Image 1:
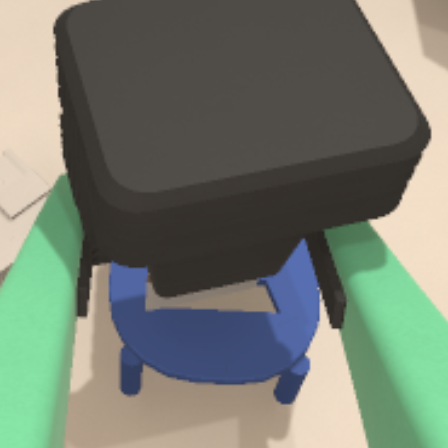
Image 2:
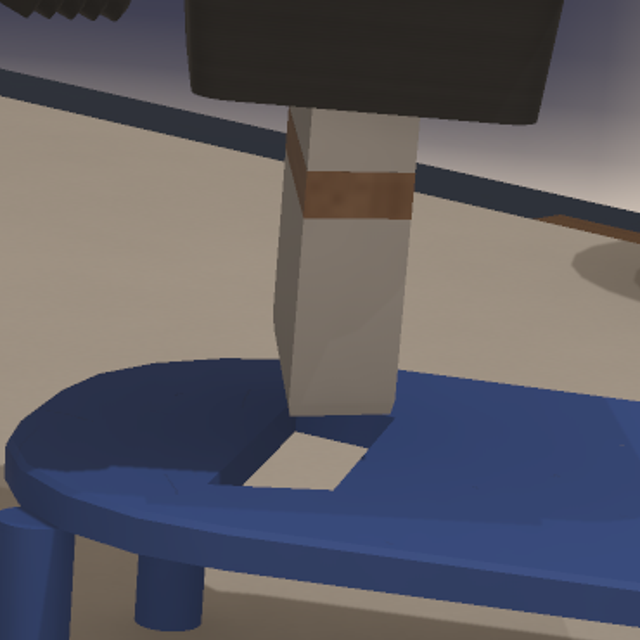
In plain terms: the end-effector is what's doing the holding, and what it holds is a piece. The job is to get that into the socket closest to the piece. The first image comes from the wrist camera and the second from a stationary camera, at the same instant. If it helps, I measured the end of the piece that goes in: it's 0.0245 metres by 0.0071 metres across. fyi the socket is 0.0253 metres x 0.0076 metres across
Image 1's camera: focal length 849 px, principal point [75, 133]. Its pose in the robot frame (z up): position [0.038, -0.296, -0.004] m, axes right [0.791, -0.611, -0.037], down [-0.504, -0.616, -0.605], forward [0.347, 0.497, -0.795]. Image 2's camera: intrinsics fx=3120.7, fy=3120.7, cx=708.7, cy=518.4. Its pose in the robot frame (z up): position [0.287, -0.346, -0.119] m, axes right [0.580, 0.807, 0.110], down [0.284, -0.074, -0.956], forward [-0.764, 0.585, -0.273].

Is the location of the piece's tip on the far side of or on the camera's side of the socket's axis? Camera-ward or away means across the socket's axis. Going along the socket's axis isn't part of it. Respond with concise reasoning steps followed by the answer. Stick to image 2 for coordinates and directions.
Image 2: tip at [330, 375], socket at [310, 444]
Image 1: tip at [195, 285], socket at [220, 293]
Let g be the gap along the axis, d the offset away from image 2's camera, and s the offset to the right in image 2
s ≈ 1.0 mm
In image 2 it looks 4.9 mm out along the axis: 0.97 g + 0.26 d = 4.9
In image 1 it looks -5.6 mm across the axis (right is positive): -0.91 d - 0.41 s = -5.6
Solving: g = 3.5 mm, d = 5.7 mm
Answer: Far side
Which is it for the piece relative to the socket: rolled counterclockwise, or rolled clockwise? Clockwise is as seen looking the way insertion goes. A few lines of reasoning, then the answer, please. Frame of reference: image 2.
Across its tip, its midline runs from [281, 371] to [379, 378]
Matched to the socket, that would run from [283, 368] to [378, 381]
So it's rolled about 16° counterclockwise
Answer: Counterclockwise
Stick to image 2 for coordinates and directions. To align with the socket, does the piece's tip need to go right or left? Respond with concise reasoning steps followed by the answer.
Tip at [330, 375], socket at [310, 444]
Gap along the axis ≈ 3.5 mm
Pushed straight in, it lands at [327, 424]
Its miss has a component of 14.8 px right
Scale that way ≈ 14.77 px/mm
Offset = 14.8 / 14.77 = 1.0 mm
Answer: Left
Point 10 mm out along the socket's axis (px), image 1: [225, 272]
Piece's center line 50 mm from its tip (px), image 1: [219, 147]
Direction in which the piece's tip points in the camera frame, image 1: [0.03, 0.61, 0.79]
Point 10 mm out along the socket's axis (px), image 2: [321, 300]
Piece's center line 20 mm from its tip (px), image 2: [354, 86]
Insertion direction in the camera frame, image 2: [-0.11, 0.96, 0.27]
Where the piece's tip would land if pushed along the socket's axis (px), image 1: [194, 293]
